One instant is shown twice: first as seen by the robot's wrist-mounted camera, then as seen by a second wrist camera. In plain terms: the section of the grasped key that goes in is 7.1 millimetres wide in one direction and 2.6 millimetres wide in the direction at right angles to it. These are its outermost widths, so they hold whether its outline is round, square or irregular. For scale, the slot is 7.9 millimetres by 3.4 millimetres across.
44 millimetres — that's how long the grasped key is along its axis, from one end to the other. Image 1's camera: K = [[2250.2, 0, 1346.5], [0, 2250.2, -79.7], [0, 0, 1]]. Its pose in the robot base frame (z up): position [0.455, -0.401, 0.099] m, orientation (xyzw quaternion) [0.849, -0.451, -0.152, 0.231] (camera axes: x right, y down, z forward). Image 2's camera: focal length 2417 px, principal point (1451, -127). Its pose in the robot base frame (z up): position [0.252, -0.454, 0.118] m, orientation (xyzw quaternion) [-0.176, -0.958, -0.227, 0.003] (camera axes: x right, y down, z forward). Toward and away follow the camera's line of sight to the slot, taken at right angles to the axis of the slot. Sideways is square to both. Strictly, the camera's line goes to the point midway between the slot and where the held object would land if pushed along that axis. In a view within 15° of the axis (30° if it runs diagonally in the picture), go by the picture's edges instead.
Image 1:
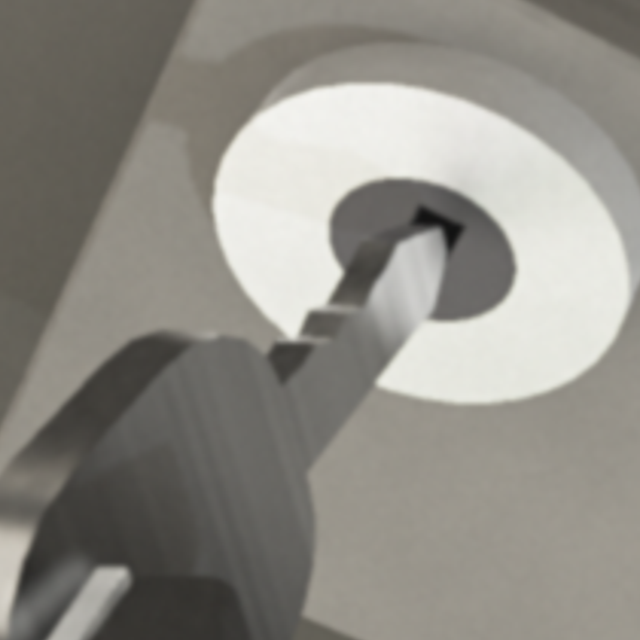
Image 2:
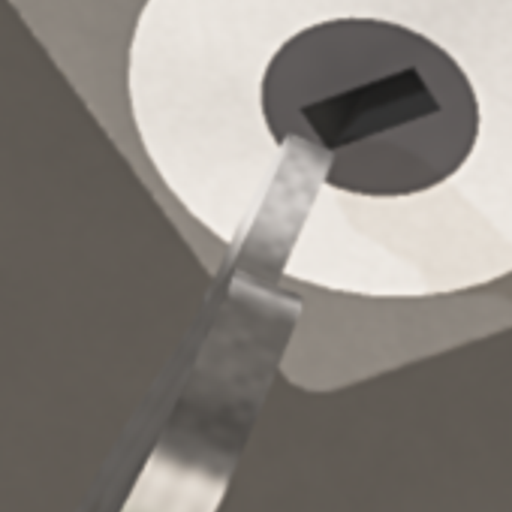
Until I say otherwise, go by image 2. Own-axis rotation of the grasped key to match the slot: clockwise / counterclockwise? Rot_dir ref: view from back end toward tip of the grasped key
Clockwise
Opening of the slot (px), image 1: (422, 251)
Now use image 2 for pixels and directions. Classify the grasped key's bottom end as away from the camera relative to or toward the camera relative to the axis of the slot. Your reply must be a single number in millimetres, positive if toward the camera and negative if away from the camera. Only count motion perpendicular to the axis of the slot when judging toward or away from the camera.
-3.3
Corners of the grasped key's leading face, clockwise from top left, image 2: (289, 132), (330, 151), (315, 174), (274, 156)
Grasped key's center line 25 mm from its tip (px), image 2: (170, 441)
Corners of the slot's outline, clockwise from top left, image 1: (419, 203), (466, 226), (425, 297), (379, 275)
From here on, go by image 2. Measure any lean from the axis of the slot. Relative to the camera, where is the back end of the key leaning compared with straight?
Away from the camera
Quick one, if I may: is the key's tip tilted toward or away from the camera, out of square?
Toward
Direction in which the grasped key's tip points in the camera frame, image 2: [-0.12, -0.51, 0.85]
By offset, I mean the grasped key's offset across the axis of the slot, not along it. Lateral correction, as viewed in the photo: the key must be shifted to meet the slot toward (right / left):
Right
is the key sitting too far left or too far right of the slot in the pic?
too far left
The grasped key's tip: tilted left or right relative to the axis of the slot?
Left
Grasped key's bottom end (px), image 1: (425, 238)
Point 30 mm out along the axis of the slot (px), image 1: (216, 589)
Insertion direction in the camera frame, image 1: [0.05, -0.53, 0.85]
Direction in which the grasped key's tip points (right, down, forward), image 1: [0.13, -0.48, 0.87]
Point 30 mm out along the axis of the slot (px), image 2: (187, 412)
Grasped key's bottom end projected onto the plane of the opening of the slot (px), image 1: (440, 214)
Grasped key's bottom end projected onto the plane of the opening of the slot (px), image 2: (316, 131)
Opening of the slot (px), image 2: (370, 108)
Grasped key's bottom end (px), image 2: (302, 153)
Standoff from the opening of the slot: 2.6 mm
